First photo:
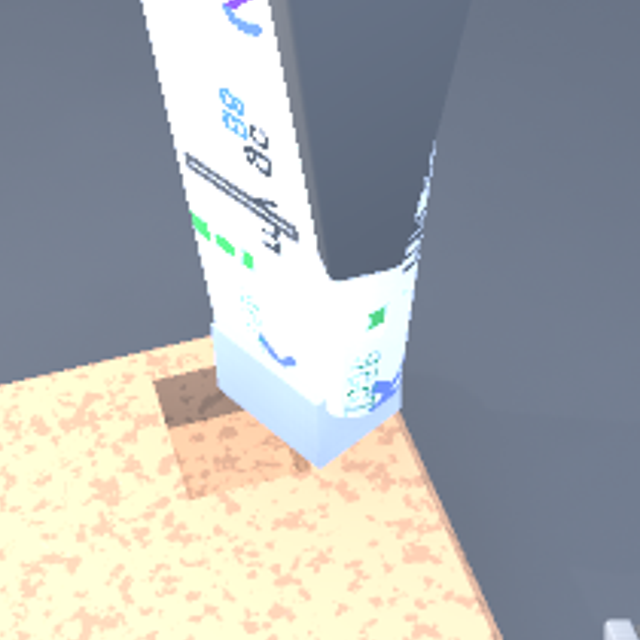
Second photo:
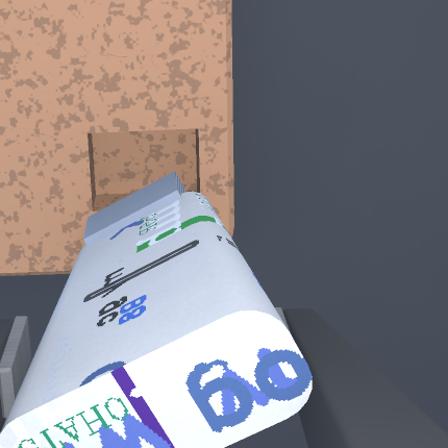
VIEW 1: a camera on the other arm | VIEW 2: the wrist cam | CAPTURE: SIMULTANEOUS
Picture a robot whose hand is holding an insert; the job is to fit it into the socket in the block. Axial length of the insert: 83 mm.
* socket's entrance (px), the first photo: (229, 423)
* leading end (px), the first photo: (308, 402)
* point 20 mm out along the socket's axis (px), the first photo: (220, 340)
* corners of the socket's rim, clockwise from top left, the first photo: (152, 380), (267, 353), (312, 469), (189, 500)
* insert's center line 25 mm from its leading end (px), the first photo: (302, 295)
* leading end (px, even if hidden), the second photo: (148, 222)
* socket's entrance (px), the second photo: (144, 170)
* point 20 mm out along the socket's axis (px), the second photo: (144, 196)
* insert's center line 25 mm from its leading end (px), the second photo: (149, 262)
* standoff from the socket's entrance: 0 mm
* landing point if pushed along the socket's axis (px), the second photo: (148, 221)
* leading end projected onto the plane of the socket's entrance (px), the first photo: (308, 403)

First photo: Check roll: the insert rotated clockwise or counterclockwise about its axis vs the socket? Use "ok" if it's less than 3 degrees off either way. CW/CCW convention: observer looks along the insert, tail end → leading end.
counterclockwise

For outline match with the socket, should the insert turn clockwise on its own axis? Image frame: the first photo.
yes

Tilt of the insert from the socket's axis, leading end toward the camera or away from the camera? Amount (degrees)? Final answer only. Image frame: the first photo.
0 degrees

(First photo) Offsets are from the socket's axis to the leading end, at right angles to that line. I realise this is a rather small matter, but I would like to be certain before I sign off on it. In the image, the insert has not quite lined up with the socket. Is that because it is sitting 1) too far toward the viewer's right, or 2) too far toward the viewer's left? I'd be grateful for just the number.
1

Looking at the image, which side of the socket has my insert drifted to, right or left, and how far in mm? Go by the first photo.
Right, 13 mm

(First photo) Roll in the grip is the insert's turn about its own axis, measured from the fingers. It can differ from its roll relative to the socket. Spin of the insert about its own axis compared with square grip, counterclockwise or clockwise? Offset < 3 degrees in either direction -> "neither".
counterclockwise

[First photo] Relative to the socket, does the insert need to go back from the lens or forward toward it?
Forward toward the lens, 3 mm.

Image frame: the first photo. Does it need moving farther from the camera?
No.
